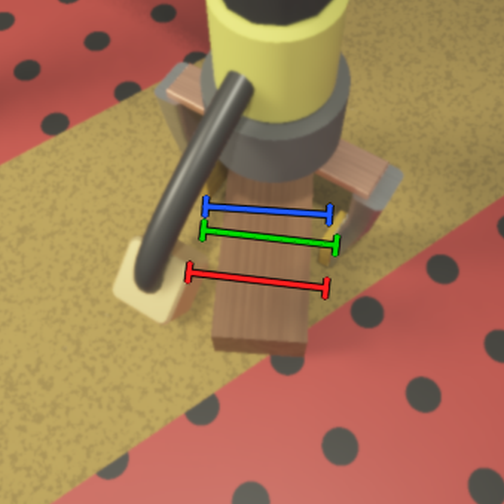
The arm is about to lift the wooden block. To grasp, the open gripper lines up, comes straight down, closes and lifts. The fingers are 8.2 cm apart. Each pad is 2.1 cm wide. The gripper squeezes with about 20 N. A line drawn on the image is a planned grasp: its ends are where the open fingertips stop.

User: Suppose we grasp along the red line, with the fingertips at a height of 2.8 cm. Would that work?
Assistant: Yes.
